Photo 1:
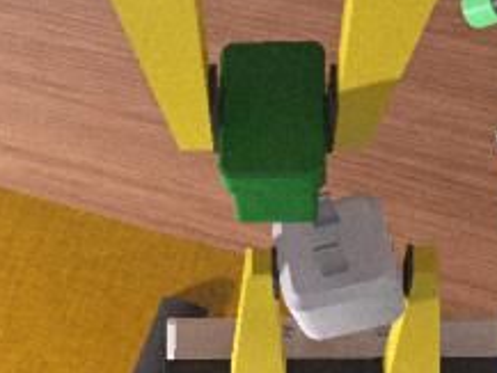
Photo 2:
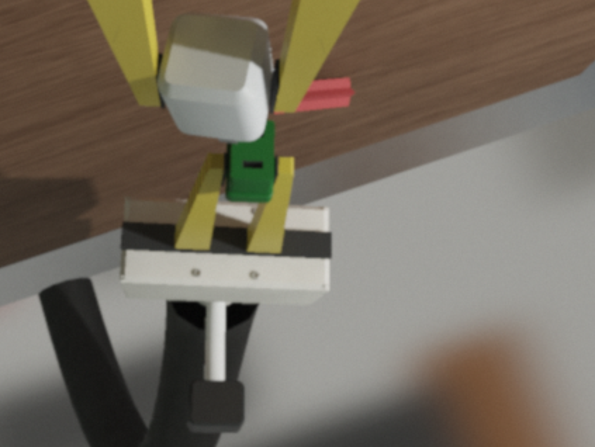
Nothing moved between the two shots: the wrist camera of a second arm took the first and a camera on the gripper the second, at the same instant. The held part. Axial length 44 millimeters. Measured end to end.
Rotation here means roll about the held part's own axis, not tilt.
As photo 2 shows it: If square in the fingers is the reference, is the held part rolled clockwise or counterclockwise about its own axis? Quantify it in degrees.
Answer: clockwise, 10°
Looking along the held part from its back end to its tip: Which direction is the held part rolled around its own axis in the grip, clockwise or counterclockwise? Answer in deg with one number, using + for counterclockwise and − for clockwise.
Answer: -10
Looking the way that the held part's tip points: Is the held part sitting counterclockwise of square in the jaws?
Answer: no
